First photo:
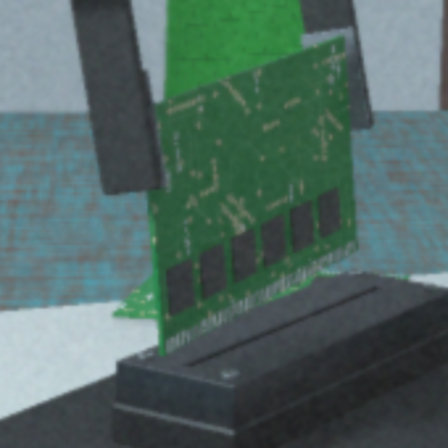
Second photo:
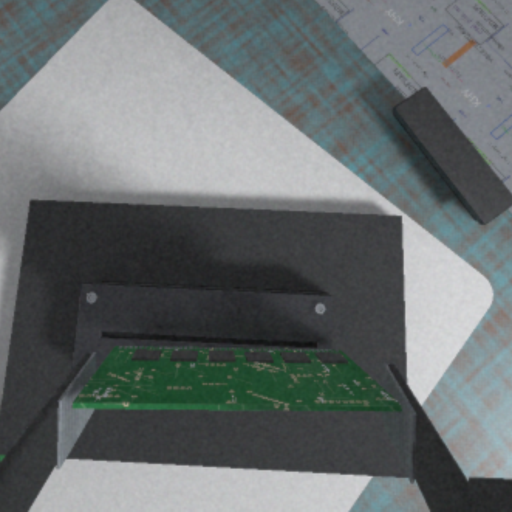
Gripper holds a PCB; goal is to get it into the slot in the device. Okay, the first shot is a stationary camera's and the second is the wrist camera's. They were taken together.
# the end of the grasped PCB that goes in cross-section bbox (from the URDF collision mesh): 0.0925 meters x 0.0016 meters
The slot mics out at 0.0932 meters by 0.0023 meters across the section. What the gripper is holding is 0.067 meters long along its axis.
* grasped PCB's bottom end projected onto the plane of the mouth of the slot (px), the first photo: (265, 330)
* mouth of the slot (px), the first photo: (290, 323)
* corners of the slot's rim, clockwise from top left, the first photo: (187, 363), (374, 286), (380, 287), (194, 364)

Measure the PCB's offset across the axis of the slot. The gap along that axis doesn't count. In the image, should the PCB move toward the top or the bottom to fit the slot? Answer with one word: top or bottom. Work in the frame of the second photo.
top

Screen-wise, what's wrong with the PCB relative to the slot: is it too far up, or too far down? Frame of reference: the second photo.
It's too far down on the screen.
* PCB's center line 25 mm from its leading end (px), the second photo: (232, 366)

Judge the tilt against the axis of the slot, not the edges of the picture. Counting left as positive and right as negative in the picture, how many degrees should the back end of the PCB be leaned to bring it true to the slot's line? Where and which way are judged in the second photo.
5°

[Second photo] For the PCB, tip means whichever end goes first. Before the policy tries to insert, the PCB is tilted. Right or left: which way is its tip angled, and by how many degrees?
Left, 5 degrees

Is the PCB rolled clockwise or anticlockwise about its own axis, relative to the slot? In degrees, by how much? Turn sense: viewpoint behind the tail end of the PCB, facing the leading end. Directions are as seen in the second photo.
1° anticlockwise

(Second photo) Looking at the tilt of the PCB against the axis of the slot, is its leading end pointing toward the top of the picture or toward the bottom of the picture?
up
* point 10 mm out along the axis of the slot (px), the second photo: (206, 344)
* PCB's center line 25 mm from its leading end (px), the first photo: (259, 215)
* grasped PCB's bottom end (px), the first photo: (266, 299)
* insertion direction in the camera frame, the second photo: [0.02, 0.23, 0.97]
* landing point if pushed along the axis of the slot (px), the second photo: (230, 345)
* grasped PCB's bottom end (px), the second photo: (229, 349)
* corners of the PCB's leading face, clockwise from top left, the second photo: (121, 345), (334, 349), (334, 353), (120, 349)
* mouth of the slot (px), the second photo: (208, 340)
